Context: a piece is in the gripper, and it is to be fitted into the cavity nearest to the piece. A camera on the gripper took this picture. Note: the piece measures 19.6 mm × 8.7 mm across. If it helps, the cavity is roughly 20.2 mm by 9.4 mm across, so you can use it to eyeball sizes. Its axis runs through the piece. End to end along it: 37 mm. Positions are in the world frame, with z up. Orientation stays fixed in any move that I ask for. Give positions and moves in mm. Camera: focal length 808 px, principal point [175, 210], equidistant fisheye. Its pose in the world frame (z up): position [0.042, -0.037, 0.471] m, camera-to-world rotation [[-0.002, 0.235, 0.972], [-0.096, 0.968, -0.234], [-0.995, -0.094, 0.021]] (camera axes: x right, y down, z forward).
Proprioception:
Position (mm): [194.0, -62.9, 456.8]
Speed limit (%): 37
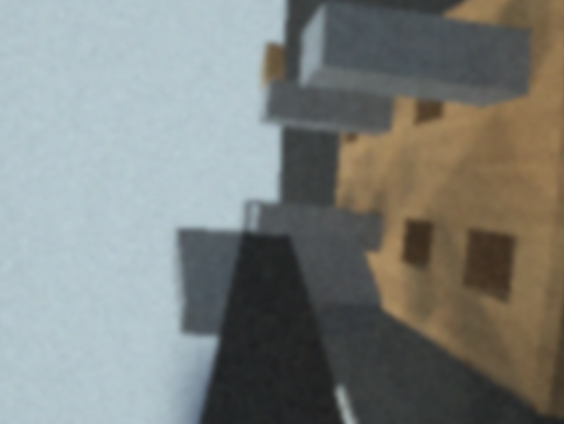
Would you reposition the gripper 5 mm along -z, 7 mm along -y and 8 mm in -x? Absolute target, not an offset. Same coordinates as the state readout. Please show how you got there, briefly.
Now at [194.0, -62.9, 456.8]
Move by [-8.0, -7.0, -5.0]
x: 194.0 - 8.0 = 186.0
y: -62.9 - 7.0 = -69.9
z: 456.8 - 5.0 = 451.8
So: [186.0, -69.9, 451.8]
